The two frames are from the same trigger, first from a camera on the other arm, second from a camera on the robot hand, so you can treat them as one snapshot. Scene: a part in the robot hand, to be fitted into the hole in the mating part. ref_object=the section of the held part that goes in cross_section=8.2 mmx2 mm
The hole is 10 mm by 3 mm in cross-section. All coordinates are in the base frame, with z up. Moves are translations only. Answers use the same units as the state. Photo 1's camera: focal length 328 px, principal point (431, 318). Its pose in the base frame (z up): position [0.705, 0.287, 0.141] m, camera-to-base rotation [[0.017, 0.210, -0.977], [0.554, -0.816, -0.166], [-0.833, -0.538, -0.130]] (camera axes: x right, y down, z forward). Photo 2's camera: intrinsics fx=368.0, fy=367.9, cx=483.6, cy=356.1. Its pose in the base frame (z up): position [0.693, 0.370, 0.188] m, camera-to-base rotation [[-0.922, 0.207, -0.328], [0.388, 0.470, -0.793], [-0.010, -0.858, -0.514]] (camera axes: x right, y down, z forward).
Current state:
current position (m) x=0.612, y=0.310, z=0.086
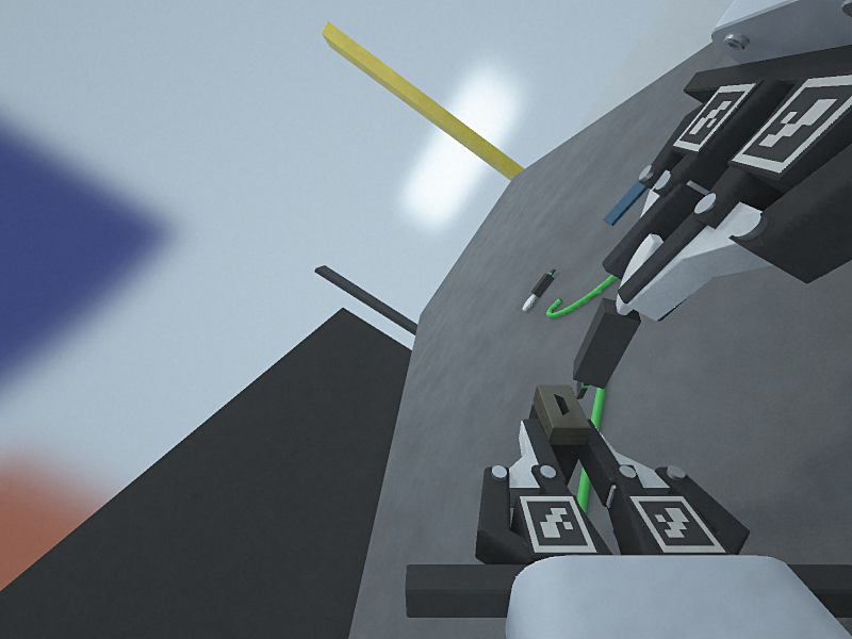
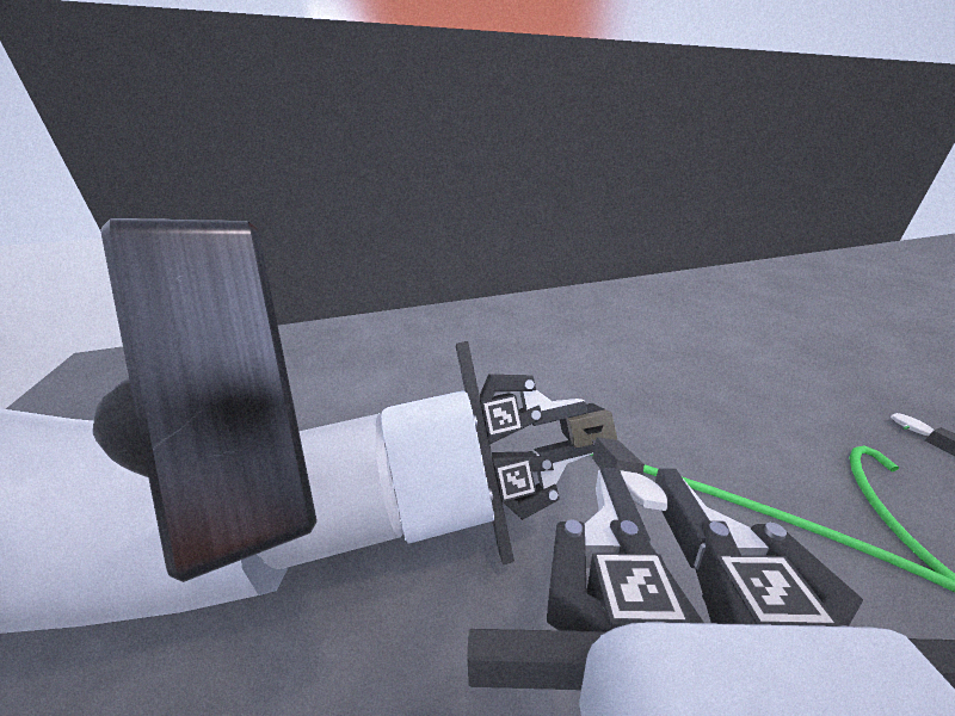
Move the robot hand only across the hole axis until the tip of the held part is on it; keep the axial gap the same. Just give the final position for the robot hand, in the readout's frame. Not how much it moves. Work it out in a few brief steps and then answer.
Now at x=0.612, y=0.310, z=0.086
Move by x=0.000, y=-0.003, z=0.004
x: 0.612 + 0.000 = 0.612
y: 0.310 - 0.003 = 0.307
z: 0.086 + 0.004 = 0.090
So: x=0.612, y=0.307, z=0.090
